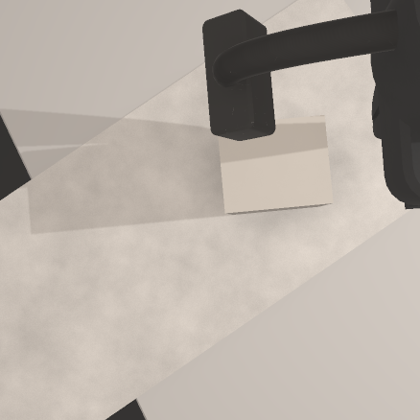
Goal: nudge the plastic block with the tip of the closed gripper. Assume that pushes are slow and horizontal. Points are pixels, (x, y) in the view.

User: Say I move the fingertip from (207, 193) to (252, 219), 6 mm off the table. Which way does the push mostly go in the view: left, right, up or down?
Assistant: right

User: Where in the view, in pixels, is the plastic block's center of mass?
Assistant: (273, 170)

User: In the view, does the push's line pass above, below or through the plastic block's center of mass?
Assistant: Below it

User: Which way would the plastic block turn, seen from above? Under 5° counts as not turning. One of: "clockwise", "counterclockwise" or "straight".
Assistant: counterclockwise
